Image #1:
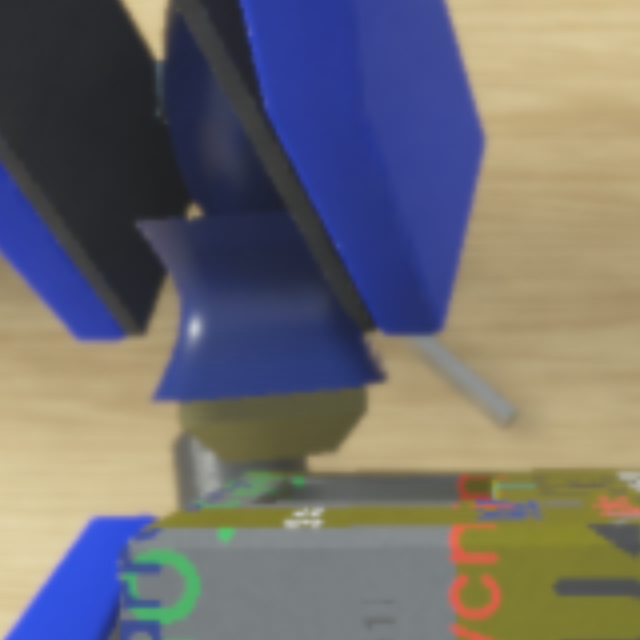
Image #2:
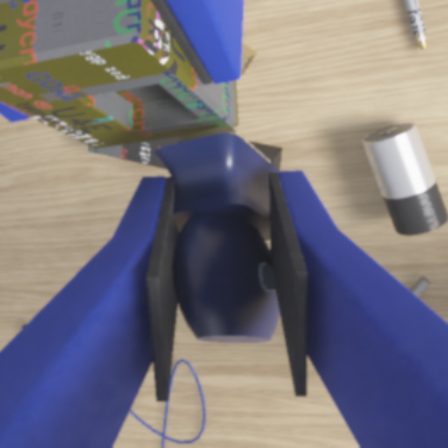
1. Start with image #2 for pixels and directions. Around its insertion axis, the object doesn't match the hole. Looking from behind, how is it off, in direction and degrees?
Counter-clockwise by 5°
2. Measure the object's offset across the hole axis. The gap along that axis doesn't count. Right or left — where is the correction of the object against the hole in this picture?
Left
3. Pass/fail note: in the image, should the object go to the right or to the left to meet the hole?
To the left
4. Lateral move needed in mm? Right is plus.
-16.8 mm
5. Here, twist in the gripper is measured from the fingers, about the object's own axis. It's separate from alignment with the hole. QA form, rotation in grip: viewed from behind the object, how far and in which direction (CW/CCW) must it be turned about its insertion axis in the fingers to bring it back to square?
23° CW
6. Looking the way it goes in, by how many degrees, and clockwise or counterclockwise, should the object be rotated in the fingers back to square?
It should be rotated 23° clockwise back to square.
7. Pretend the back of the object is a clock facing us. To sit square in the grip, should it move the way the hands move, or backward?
It should move the way the hands move, 23°.
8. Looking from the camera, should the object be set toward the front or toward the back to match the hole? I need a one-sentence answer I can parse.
It should be set toward the front.
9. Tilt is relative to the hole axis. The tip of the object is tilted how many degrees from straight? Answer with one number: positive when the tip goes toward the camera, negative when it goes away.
-6°
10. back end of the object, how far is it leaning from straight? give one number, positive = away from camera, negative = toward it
-6°
